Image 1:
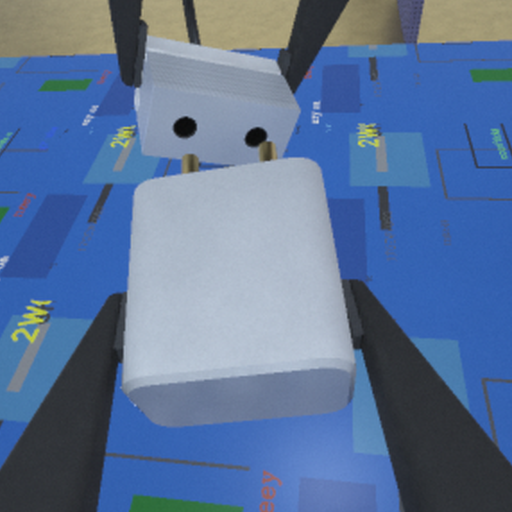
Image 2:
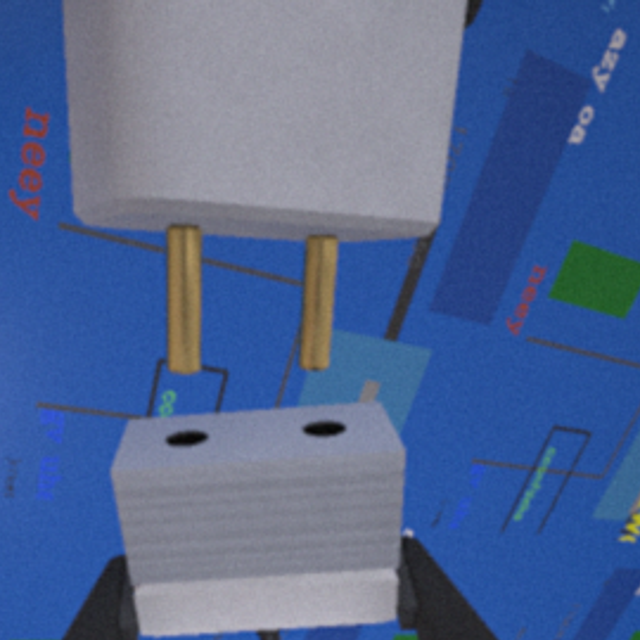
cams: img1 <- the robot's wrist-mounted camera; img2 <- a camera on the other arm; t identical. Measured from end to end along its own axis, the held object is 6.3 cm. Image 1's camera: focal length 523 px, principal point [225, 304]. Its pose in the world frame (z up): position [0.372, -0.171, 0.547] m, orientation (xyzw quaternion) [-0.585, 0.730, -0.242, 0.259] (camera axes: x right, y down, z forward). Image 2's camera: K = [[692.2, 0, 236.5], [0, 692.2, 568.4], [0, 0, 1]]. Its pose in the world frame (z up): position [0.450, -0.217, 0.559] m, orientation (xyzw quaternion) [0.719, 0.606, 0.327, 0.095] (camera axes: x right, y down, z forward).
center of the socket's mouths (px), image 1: [221, 132]
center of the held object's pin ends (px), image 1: [228, 152]
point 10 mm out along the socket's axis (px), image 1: [229, 156]
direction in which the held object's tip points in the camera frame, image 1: [-0.04, -0.86, 0.50]
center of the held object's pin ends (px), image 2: [251, 370]
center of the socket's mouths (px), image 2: [255, 433]
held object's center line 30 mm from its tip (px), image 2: [260, 101]
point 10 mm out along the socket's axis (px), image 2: [250, 361]
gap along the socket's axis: 9 mm
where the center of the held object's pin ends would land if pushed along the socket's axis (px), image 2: [255, 434]
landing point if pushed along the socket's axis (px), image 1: [221, 132]
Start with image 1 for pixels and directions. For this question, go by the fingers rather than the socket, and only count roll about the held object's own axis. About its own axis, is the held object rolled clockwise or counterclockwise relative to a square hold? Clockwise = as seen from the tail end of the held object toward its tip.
counterclockwise
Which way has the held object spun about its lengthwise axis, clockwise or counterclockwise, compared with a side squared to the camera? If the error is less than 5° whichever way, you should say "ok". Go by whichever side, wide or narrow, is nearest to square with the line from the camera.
counterclockwise
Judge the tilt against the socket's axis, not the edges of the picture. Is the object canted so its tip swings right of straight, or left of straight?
Right
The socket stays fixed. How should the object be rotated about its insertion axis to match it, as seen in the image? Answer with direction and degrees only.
clockwise 26 degrees
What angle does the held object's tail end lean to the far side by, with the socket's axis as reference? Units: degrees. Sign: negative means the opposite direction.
6
